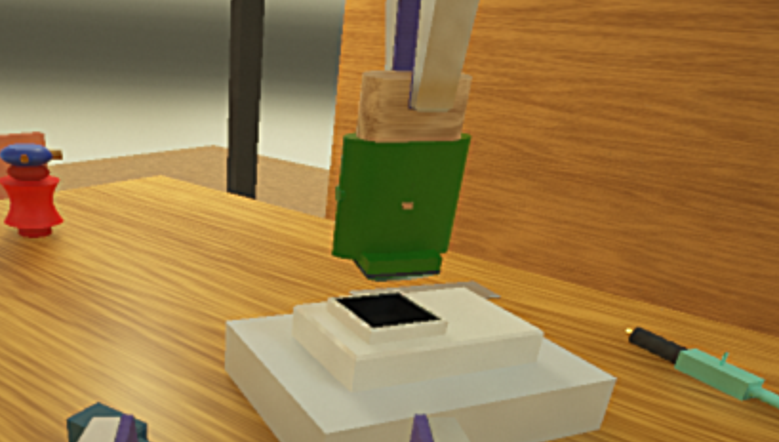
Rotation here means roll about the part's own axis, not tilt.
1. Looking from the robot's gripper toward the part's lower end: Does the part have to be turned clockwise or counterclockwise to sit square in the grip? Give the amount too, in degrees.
0°
